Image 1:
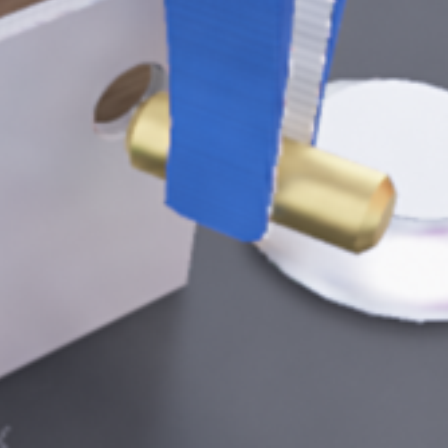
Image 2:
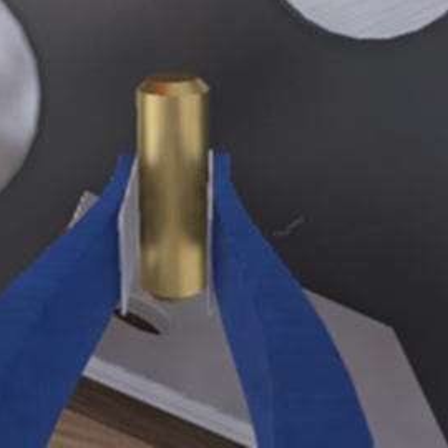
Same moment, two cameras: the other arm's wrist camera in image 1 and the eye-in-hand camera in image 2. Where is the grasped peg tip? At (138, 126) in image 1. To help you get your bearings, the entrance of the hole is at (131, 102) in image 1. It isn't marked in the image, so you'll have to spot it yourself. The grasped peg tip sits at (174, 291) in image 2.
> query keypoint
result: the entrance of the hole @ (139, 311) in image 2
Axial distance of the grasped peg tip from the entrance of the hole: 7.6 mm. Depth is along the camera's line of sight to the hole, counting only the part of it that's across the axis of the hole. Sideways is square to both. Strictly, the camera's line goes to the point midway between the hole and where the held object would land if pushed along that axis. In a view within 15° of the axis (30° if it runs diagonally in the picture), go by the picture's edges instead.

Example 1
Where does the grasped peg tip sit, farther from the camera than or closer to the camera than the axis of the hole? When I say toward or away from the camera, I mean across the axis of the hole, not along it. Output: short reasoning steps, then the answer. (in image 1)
Image 1: tip at (138, 126), hole at (131, 102)
Image 2: tip at (174, 291), hole at (139, 311)
Let g be the gap along the axis, d the offset away from image 1's camera, and s the offset downward in image 1
s ≈ 2.0 mm
In image 1 it looks 3.6 mm out along the axis: 0.82 g + 0.57 d = 3.6
In image 2 it looks 4.5 mm across the axis (right is positive): -0.67 d + 0.74 s = 4.5
Solving: g = 7.5 mm, d = -4.5 mm
Final answer: closer
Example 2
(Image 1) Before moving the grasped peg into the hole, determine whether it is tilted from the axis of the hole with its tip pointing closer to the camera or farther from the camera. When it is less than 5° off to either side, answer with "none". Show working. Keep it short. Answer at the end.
If it were straight, the grasped peg would be seen about 56° from end-on
It's seen about 70° from end-on
Its tail end leans 70 - 56 = 14° farther from the camera, so its tip points closer to the camera
Final answer: closer
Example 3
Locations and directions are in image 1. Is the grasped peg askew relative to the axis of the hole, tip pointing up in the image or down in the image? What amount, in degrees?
down, 22°
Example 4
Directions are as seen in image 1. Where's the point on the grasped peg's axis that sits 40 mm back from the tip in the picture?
(372, 214)
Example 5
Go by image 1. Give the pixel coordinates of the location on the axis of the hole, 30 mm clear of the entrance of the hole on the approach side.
(245, 212)
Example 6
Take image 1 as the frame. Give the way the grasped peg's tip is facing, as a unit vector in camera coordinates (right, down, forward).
[-0.85, -0.35, 0.40]
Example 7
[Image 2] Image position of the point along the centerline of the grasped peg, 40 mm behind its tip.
(173, 88)
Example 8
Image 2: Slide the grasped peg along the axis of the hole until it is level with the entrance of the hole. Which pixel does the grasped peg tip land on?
(158, 325)
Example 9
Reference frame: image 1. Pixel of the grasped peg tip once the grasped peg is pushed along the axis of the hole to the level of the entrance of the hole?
(111, 99)
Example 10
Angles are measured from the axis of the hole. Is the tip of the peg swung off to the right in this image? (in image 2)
Yes.
